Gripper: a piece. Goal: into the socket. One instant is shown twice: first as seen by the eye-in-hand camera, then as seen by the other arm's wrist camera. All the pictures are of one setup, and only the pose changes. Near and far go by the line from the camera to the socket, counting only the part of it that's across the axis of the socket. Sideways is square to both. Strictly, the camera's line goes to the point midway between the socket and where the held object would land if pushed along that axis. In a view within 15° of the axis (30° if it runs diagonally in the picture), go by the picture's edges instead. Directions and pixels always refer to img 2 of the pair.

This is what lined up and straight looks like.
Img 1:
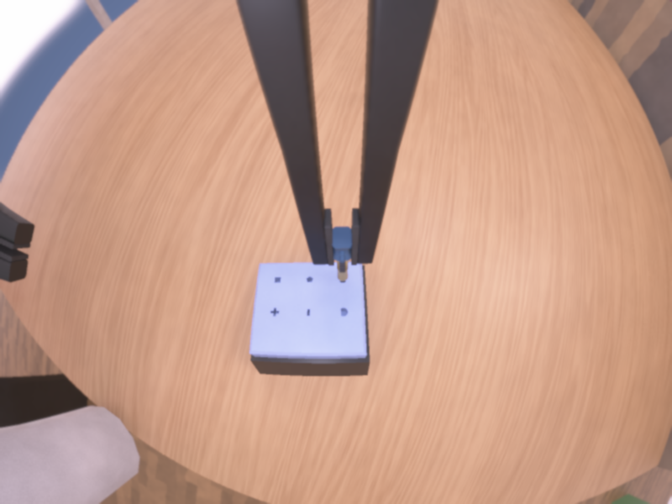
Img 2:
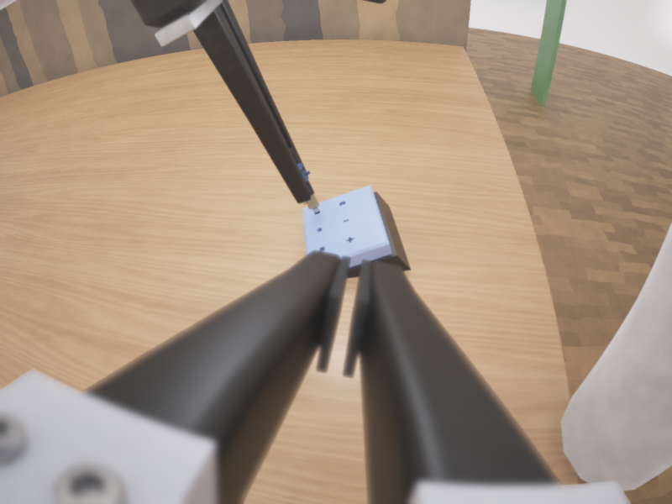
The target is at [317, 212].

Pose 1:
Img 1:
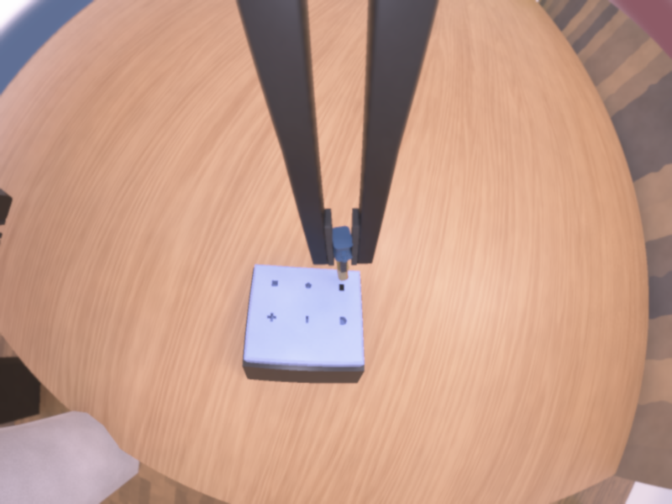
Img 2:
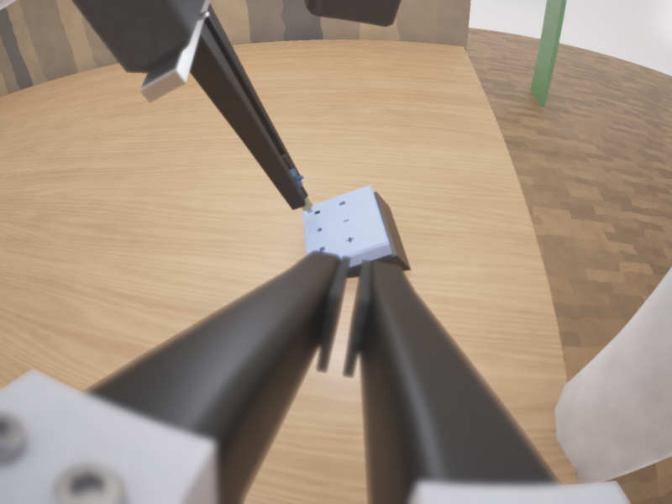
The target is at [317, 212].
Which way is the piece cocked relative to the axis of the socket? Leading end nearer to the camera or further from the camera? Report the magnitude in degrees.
Further, 10°

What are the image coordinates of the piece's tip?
[310, 211]

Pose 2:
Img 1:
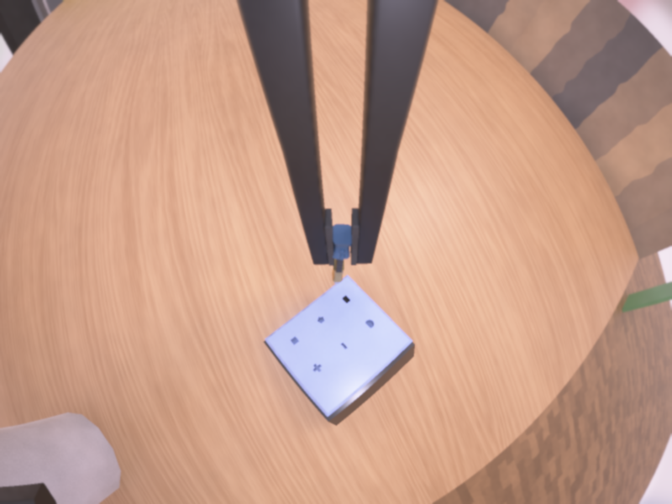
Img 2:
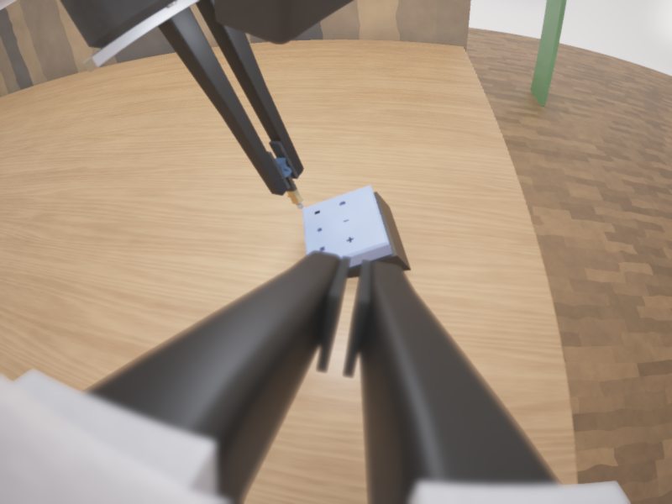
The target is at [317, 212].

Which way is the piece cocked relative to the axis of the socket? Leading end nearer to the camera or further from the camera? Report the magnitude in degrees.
Nearer, 7°

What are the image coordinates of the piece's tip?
[300, 207]

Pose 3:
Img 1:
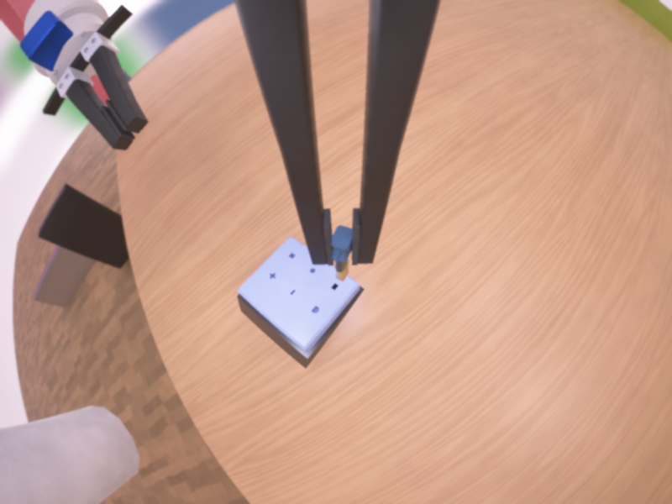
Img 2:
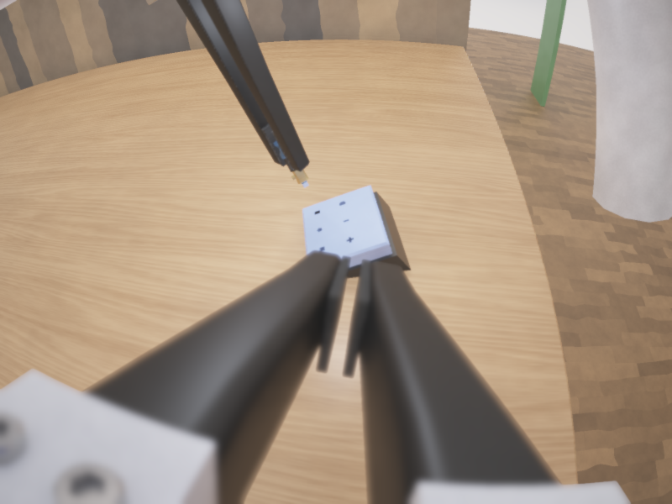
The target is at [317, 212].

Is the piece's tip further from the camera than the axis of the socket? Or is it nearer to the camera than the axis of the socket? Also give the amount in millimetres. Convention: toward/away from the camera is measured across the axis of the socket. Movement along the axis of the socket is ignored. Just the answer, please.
Further, 5.6 mm

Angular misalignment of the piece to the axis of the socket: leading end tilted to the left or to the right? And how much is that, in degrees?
Right, 1°

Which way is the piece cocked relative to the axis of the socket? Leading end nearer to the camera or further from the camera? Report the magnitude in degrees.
0°

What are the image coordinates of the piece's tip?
[306, 185]

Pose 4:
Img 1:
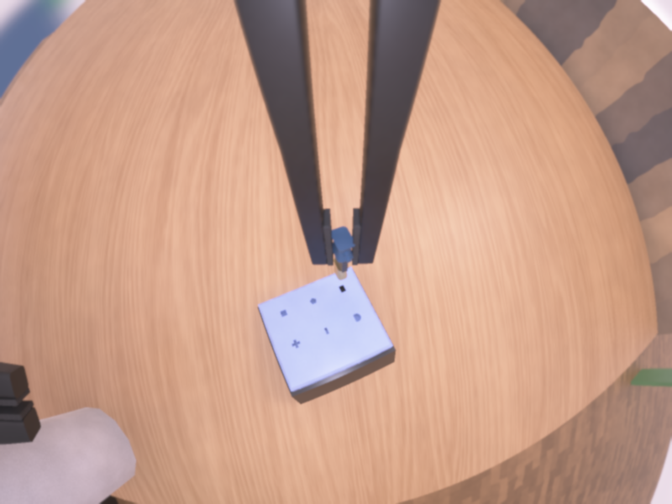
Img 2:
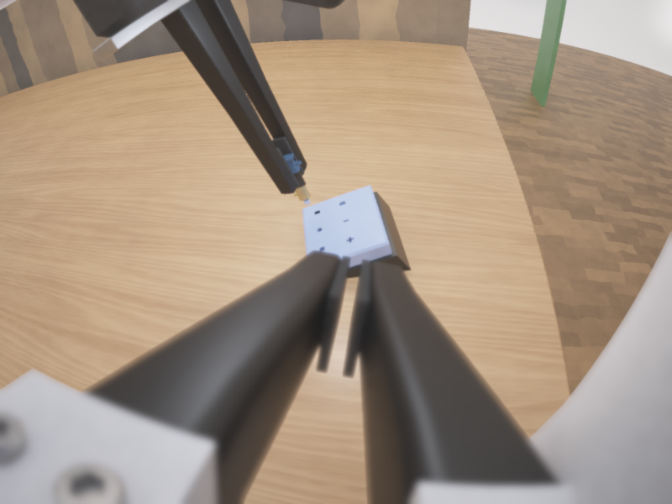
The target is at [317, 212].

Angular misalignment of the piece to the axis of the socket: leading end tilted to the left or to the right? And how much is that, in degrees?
Left, 1°

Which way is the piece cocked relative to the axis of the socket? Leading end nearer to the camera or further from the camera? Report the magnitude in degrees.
Nearer, 1°

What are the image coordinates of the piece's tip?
[308, 203]
